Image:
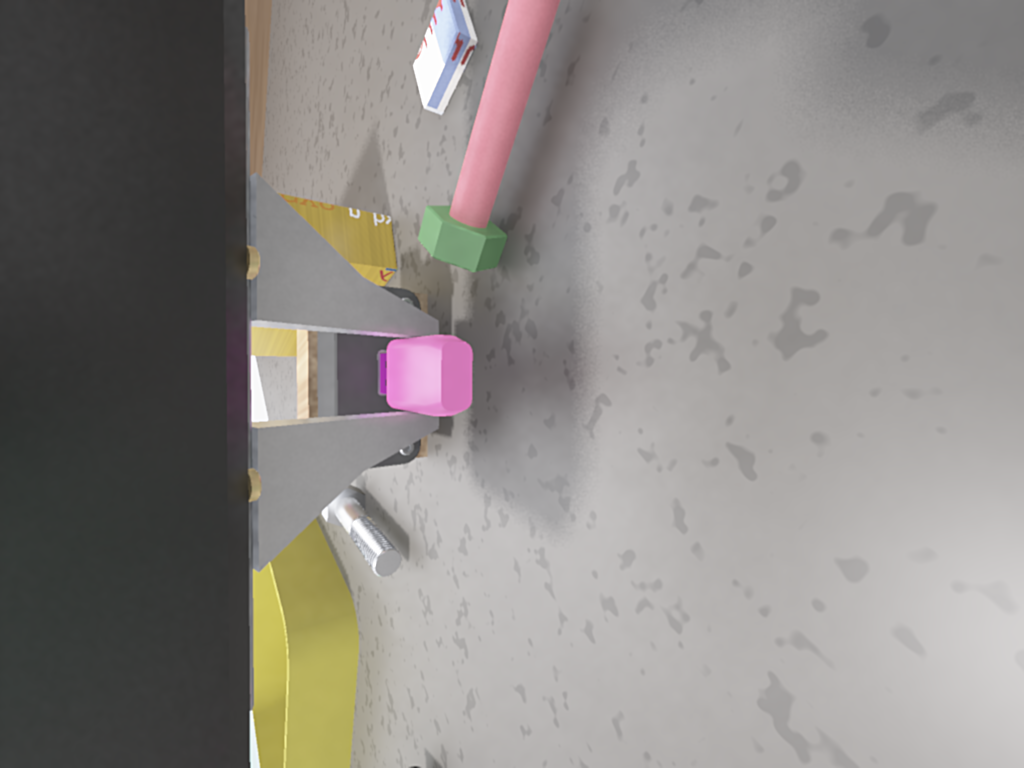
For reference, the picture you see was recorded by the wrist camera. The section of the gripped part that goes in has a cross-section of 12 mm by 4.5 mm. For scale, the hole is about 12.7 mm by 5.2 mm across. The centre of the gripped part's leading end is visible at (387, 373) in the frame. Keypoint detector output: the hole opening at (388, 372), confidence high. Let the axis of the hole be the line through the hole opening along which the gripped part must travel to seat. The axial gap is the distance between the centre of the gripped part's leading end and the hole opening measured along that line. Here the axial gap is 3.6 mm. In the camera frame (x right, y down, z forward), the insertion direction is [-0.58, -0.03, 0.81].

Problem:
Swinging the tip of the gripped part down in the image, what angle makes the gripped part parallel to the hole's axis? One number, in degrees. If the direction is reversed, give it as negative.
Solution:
0
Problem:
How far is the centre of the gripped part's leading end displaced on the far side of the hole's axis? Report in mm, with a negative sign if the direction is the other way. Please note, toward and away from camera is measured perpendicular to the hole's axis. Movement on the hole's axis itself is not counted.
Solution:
-1.6
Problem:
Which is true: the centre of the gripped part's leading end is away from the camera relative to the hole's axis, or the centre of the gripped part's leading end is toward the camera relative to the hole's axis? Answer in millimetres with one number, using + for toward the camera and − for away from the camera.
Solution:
1.6
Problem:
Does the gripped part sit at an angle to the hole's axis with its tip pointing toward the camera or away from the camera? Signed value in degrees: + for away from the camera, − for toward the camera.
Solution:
-1
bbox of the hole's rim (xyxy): [379, 352, 396, 393]
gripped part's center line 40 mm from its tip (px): (451, 375)
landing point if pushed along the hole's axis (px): (382, 373)
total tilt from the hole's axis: 1°
